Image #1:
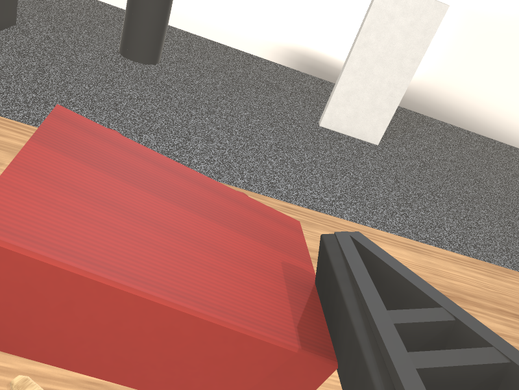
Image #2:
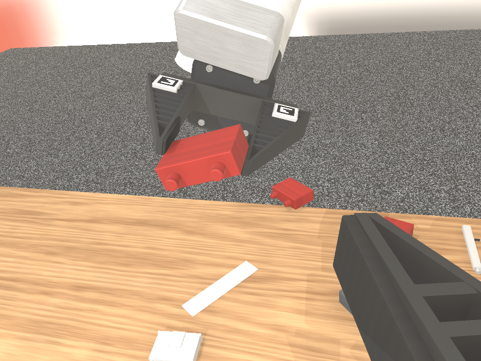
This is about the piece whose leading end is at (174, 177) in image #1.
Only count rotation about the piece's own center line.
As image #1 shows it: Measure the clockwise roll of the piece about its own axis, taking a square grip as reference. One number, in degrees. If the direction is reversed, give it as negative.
30
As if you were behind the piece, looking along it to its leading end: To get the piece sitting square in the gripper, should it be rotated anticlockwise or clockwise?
Anticlockwise
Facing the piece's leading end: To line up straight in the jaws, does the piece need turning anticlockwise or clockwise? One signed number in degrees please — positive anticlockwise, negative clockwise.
-30
